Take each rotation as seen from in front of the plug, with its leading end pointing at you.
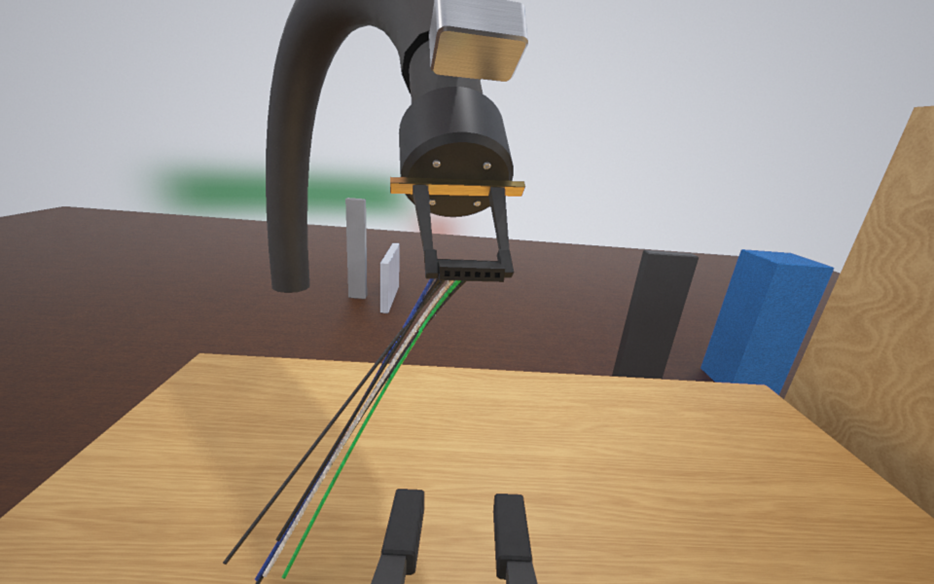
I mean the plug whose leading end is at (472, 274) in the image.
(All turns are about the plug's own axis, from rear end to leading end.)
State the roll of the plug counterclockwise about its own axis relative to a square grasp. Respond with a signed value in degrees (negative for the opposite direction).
-2

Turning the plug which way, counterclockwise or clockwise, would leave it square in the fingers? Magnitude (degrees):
2 degrees counterclockwise
